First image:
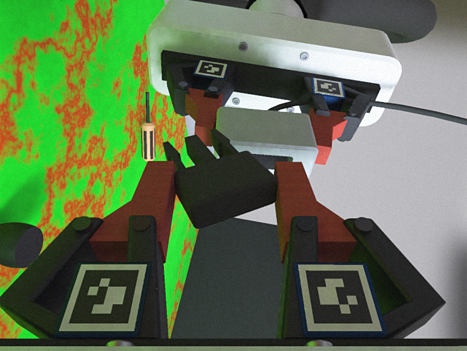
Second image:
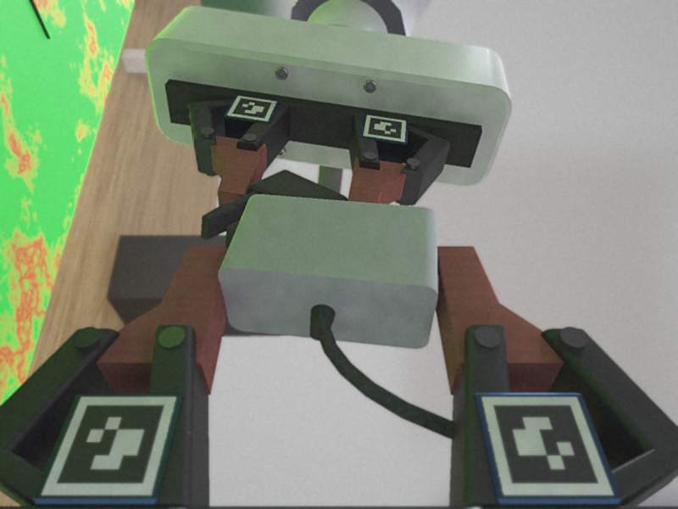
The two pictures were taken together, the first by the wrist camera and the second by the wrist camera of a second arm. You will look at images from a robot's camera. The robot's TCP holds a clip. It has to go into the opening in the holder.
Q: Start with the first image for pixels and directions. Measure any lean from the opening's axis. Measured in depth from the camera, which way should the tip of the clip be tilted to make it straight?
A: Toward the camera
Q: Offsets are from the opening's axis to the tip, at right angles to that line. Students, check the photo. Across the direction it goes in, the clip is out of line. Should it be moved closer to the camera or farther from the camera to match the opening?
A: Farther
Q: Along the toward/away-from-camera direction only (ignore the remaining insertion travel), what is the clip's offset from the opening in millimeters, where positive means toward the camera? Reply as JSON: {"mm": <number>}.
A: {"mm": 15.2}
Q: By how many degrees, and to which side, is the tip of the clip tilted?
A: 24° to the left
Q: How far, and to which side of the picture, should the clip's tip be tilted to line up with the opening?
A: 24° to the right
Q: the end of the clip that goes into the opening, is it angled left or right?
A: left
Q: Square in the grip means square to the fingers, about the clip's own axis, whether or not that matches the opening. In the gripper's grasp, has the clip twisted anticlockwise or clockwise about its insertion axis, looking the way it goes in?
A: Anticlockwise
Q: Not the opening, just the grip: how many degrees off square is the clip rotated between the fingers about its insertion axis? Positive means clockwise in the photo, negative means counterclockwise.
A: -5°
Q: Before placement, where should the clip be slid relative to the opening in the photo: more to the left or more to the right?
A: It should be slid more to the right.
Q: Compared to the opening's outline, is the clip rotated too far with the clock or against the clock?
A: against
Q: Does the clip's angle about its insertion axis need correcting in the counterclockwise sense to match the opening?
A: No.
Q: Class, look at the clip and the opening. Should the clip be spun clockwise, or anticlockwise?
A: clockwise
